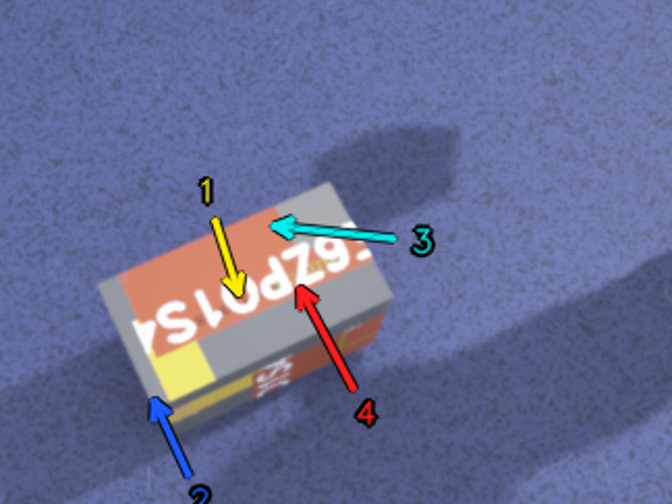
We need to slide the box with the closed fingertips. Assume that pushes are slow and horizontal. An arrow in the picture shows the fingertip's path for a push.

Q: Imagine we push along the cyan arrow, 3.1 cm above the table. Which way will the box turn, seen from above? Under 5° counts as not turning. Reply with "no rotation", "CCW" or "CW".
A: CCW
